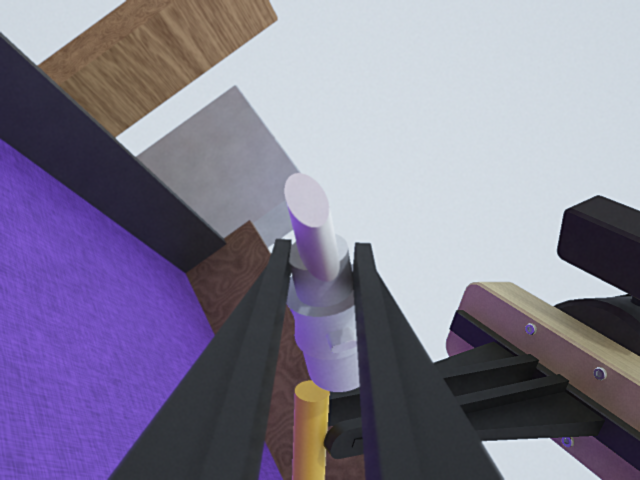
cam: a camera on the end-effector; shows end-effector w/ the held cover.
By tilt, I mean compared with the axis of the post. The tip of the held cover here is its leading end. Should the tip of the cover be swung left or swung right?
It should be swung left.
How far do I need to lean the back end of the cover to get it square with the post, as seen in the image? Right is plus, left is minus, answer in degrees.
11°
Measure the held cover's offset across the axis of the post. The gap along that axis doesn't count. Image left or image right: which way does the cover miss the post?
Image right
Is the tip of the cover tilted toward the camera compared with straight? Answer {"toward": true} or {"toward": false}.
{"toward": false}
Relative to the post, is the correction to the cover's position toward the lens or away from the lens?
Away from the lens
